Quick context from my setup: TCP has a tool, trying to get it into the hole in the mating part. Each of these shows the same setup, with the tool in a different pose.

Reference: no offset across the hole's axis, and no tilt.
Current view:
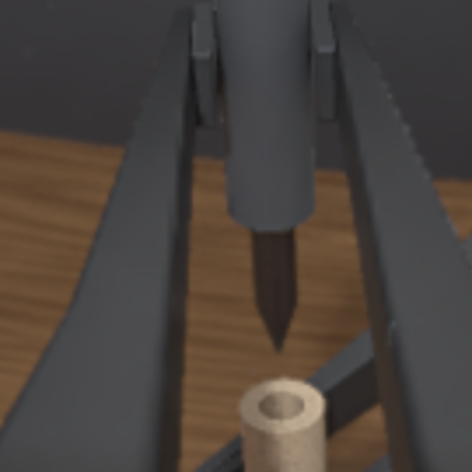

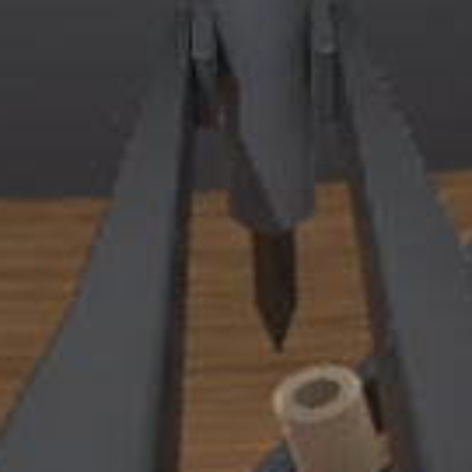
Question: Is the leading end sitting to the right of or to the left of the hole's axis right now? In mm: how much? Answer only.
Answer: left, 3.1 mm

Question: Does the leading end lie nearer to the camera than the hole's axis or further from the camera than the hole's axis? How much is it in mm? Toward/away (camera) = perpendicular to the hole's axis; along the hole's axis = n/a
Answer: further, 6.5 mm

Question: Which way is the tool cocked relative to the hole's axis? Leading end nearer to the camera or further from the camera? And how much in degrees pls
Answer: further, 4°

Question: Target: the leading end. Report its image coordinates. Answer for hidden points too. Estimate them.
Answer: (278, 350)

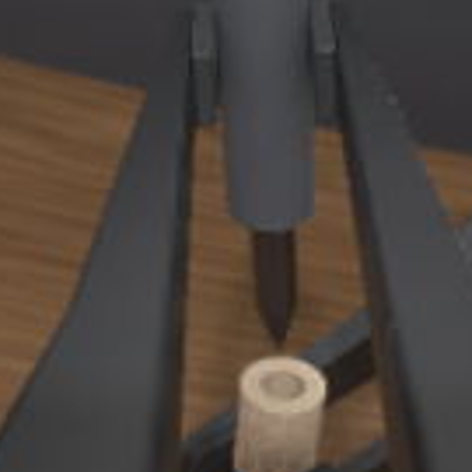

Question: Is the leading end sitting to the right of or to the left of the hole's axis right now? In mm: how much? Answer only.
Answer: left, 1.2 mm

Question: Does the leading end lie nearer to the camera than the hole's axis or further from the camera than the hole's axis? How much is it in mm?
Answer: nearer, 0.4 mm

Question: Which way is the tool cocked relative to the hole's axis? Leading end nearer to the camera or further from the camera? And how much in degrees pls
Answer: nearer, 2°

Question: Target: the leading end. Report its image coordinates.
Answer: (278, 350)

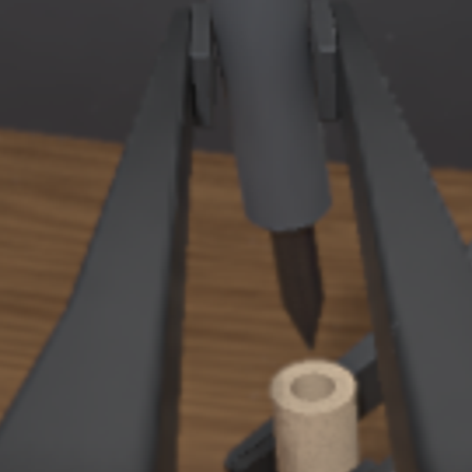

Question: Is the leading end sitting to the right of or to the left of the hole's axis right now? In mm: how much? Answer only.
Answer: right, 0.1 mm

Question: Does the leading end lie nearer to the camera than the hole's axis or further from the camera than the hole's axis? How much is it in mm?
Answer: nearer, 1.7 mm

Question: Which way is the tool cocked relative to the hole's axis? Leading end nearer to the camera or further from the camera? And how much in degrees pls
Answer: 0°

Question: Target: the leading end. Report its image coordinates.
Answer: (310, 348)

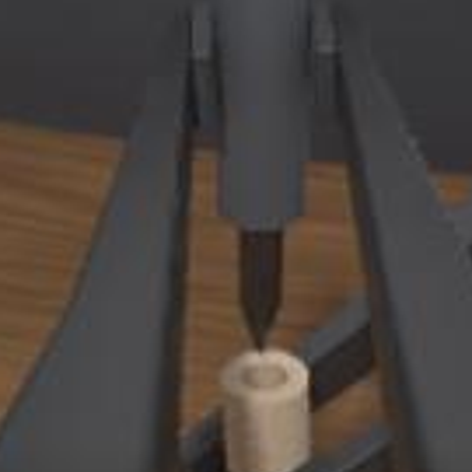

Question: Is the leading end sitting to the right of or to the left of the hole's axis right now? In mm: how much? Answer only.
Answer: left, 0.6 mm

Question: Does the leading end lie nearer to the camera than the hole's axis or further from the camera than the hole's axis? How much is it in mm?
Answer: further, 1.5 mm

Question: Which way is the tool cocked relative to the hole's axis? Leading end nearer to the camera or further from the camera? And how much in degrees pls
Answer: 0°

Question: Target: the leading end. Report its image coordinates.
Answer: (259, 351)

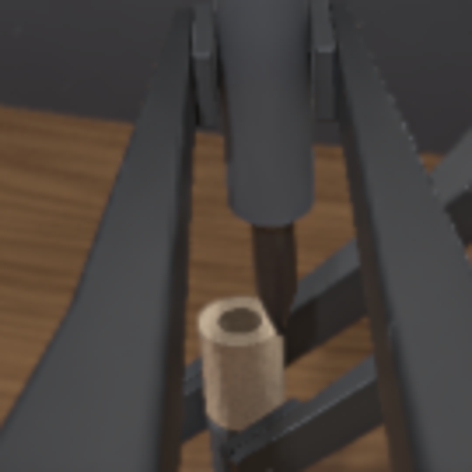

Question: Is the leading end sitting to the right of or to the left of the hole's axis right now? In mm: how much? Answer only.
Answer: right, 5.3 mm

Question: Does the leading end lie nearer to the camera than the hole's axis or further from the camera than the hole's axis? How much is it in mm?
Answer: nearer, 4.4 mm

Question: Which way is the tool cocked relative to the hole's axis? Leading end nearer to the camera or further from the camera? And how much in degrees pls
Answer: further, 5°

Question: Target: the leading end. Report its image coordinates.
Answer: (278, 333)

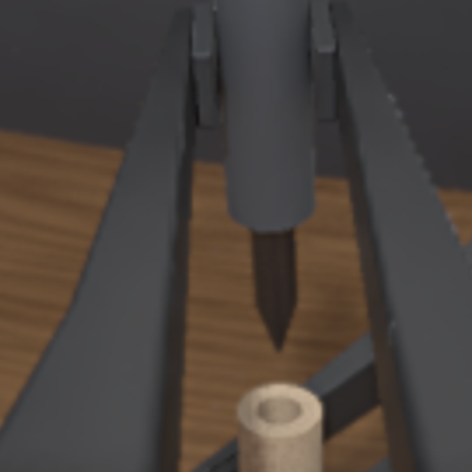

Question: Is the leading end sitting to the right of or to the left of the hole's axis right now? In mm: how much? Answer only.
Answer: right, 0.1 mm

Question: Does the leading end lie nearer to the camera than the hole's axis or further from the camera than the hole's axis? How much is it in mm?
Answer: further, 0.1 mm

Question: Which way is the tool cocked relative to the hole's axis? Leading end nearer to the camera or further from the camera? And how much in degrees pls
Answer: 0°

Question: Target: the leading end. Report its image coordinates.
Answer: (278, 350)

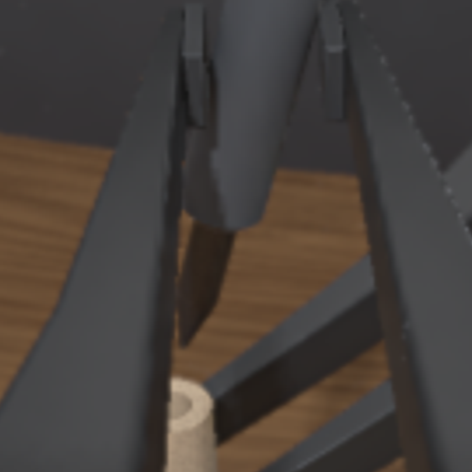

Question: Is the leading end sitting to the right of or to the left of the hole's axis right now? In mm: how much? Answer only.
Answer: right, 2.6 mm

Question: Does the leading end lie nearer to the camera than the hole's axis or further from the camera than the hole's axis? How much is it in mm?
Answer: nearer, 0.4 mm

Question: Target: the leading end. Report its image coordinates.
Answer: (182, 348)
